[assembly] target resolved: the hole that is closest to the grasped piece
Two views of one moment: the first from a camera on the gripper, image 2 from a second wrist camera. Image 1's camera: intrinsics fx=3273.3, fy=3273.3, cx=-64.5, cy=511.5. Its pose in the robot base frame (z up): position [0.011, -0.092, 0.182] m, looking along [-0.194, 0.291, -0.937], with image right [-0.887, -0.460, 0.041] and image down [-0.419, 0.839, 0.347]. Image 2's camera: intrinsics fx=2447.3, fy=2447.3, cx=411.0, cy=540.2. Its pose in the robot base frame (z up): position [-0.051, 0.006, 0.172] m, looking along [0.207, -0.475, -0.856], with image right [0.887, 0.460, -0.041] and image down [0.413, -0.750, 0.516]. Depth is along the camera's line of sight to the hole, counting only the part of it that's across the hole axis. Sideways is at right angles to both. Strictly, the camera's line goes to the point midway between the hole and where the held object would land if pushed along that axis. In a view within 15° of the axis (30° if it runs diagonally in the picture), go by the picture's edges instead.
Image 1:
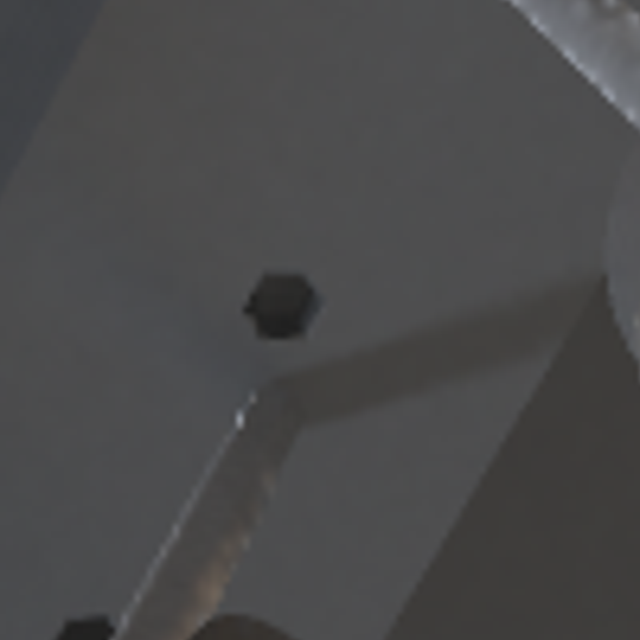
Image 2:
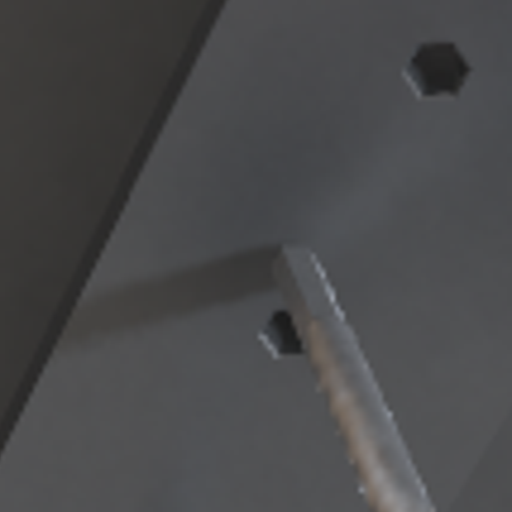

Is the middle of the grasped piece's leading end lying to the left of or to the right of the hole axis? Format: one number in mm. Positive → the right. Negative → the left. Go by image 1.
-2.5

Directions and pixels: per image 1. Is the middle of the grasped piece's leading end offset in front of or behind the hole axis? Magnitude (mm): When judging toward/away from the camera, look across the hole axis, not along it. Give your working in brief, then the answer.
Image 1: tip at (276, 411), hole at (285, 308)
Image 2: tip at (294, 264), hole at (291, 333)
Let g be the gap along the axis, d the offset away from image 1's camera, and s the offset to the right in image 1
s ≈ -2.5 mm
In image 1 it looks 4.3 mm out along the axis: 0.32 g + 0.95 d + 0.02 s = 4.3
In image 2 it looks -4.3 mm out along the axis: 0.45 g - 0.72 d + 0.53 s = -4.3
Solving: g = 0.5 mm, d = 4.4 mm
Answer: 4.4 mm behind

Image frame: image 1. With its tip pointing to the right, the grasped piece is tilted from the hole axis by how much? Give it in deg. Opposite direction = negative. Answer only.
+13

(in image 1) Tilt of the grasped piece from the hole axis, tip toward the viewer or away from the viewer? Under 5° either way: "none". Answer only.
away
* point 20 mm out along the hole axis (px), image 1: (352, 443)
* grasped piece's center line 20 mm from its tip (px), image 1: (211, 535)
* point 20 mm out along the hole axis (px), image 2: (261, 489)
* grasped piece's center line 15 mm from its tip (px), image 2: (345, 381)
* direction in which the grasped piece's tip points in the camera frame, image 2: [-0.24, -0.54, 0.81]
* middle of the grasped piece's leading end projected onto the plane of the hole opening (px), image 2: (294, 260)
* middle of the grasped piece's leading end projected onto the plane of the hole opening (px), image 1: (274, 408)
